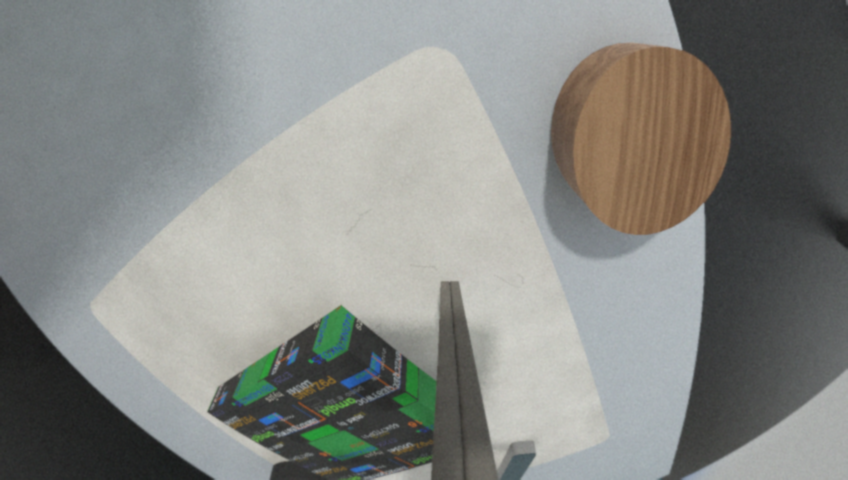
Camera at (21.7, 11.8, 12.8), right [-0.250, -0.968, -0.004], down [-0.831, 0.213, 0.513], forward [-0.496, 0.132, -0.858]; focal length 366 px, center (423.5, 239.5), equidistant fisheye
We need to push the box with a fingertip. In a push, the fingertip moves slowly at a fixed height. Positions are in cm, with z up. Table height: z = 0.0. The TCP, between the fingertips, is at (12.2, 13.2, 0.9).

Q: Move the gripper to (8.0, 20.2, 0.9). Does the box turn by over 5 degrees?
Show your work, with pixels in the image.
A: The push goes from (449, 291) to (336, 374).
In the image, it goes mostly left.
The center of mass is at (340, 421).
The push's line passes above the center of mass.
Pushing left, above the center of mass, turns it counterclockwise.
Answer: Yes
